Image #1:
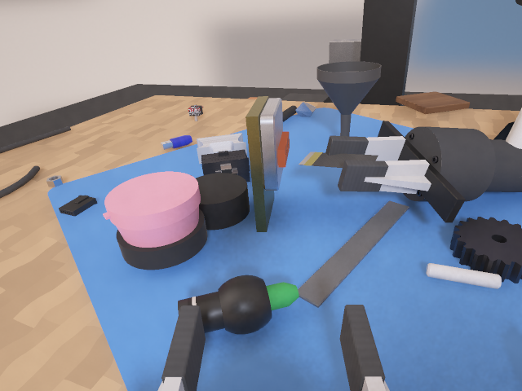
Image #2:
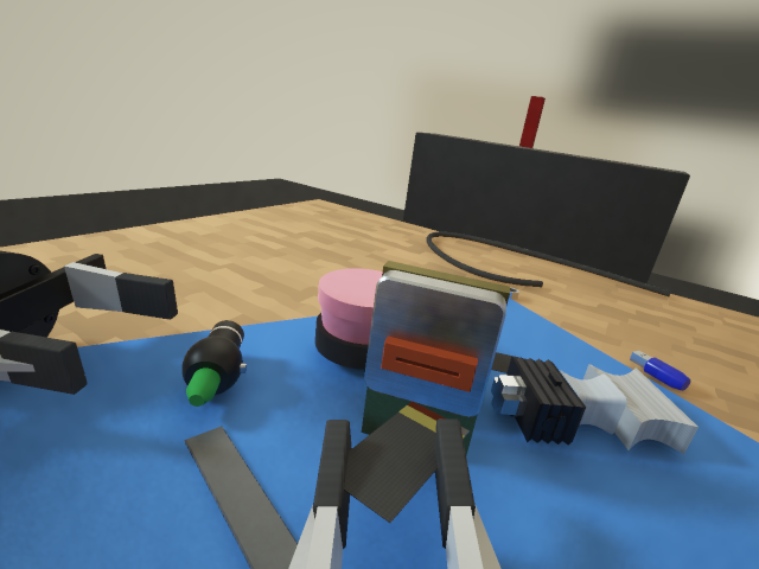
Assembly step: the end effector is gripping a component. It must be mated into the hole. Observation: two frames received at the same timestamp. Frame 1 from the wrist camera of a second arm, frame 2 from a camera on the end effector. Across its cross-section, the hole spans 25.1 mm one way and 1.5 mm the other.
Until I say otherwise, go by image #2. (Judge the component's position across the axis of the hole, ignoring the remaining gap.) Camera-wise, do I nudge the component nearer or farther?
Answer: nearer
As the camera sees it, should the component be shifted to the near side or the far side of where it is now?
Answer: the near side
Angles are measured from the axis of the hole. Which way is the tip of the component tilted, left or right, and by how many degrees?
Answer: Right, 20 degrees
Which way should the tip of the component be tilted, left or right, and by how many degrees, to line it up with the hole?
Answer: Left, 20 degrees
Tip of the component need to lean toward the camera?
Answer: Yes
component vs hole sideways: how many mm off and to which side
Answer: 10 mm, right
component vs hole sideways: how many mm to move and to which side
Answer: 10 mm, left
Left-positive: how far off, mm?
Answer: -10 mm
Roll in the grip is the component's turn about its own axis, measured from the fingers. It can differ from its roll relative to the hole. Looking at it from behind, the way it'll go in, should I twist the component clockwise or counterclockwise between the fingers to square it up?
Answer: counterclockwise
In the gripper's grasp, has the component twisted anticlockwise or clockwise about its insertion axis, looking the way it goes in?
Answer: Clockwise
